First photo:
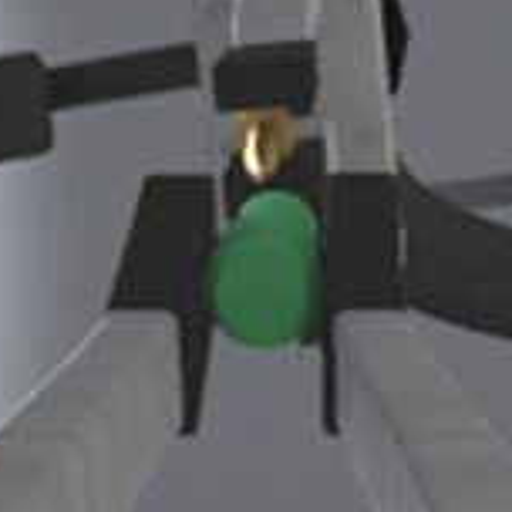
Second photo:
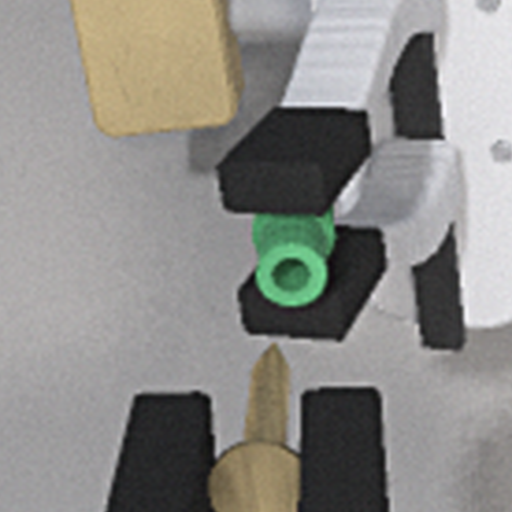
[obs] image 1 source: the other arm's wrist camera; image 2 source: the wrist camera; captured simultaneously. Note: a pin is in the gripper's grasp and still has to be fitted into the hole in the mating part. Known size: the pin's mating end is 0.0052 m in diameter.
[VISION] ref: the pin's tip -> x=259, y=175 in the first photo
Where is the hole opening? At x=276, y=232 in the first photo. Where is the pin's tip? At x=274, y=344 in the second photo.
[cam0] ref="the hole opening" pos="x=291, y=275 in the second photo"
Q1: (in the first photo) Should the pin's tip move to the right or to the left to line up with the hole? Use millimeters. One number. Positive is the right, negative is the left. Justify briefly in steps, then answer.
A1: Leading end at x=259, y=175, hole at x=276, y=232
Gap along the axis ≈ 27.4 mm
Pushed straight in, it lands at x=243, y=224
Its miss has a component of 33.5 px to the left
Scale that way ≈ 7.49 px/mm
Offset = 33.5 / 7.49 = 4.5 mm
Answer: +4.5
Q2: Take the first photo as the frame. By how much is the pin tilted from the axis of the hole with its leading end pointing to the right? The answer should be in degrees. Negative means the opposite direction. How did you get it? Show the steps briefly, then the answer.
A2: Leading end at x=259, y=175
30 mm back along its center line: x=264, y=136
If it were straight, that would be at x=273, y=136
The difference has a component of 8.2 px to the left
At about 5.49 px/mm, that's 8.2 / 5.49 = 1.5 mm
Its tail end leans asin(1.5 / 30) = 3° that way, so its leading end points to the right
Answer: +3
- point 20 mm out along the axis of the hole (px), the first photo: x=284, y=194
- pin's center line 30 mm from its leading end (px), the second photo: x=261, y=473
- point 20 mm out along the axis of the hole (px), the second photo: x=287, y=342
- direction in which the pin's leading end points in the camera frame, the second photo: [0.02, -0.26, 0.97]
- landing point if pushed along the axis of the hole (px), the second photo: x=280, y=250
